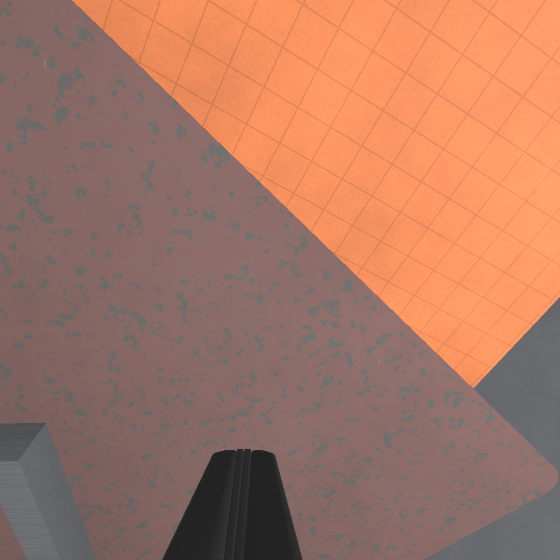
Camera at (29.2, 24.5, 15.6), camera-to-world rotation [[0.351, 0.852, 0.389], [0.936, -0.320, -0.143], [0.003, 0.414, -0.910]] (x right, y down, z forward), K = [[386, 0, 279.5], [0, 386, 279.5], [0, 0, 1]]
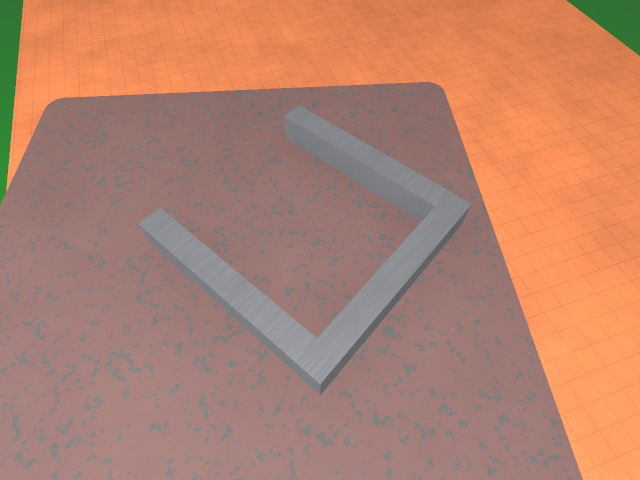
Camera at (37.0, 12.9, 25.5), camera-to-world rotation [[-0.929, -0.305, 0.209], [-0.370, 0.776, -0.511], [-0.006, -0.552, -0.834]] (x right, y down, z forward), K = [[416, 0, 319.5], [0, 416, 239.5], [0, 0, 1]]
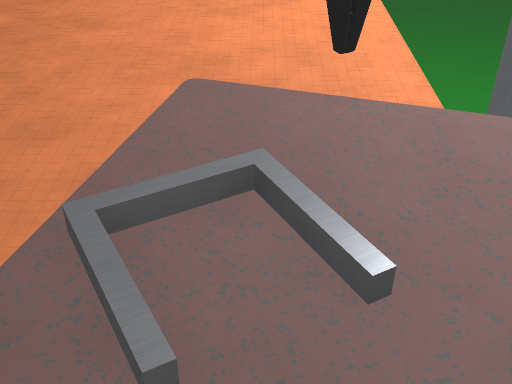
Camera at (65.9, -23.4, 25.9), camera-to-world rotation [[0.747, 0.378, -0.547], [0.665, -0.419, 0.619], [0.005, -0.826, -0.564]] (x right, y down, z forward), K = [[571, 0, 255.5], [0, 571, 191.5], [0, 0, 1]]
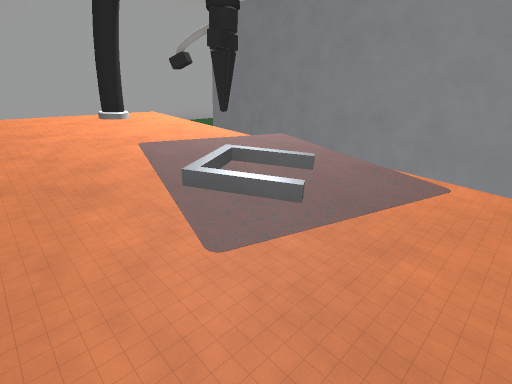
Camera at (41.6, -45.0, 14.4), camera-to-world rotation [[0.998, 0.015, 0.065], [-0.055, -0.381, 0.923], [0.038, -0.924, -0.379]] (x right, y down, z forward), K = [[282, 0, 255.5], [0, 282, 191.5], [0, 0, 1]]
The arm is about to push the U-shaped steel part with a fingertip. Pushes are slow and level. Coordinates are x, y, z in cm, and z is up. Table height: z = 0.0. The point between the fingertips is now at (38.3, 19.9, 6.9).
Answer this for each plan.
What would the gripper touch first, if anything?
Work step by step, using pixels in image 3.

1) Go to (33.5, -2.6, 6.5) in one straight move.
Path of the gripper's tip: (344, 51) to (112, 123)
Height above the table: 6.9 cm to 6.5 cm
Nothing is in the way.
Answer: Nothing
